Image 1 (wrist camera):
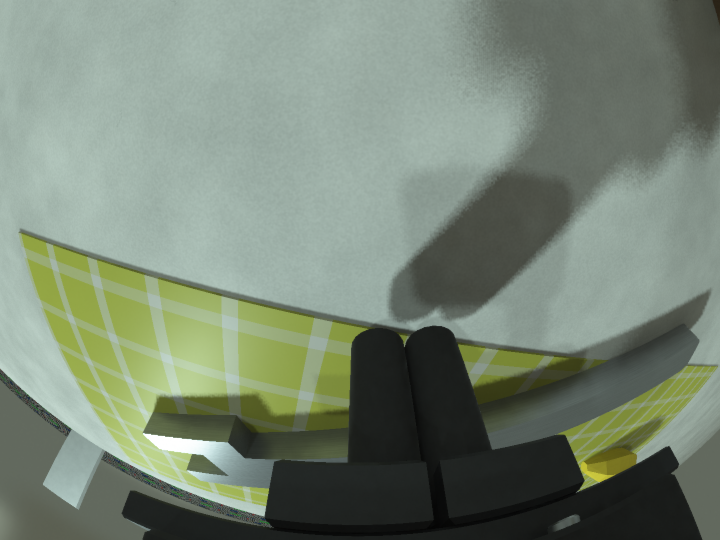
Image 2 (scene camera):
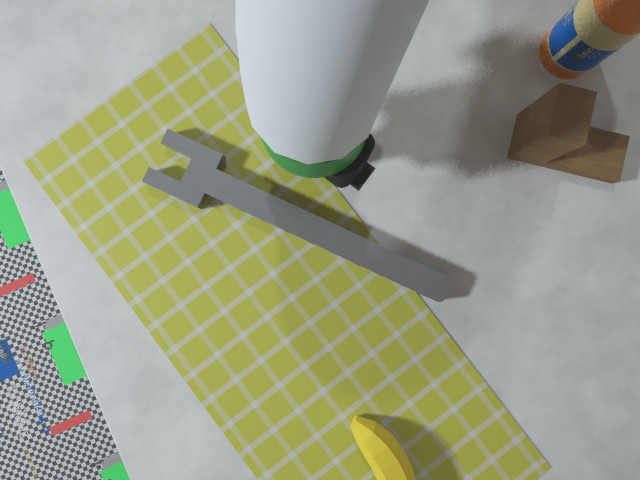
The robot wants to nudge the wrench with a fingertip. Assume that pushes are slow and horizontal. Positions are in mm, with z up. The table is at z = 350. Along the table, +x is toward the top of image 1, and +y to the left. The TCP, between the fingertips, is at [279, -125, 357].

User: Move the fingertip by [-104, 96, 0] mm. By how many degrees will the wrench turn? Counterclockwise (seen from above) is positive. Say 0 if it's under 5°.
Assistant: 19

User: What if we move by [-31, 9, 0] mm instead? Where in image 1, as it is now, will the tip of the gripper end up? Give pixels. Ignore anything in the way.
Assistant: [367, 411]

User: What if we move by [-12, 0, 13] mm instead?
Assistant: [403, 409]

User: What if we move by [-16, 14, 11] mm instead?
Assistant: [352, 413]

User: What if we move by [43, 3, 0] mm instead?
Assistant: [402, 190]

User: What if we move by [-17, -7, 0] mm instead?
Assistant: [419, 385]
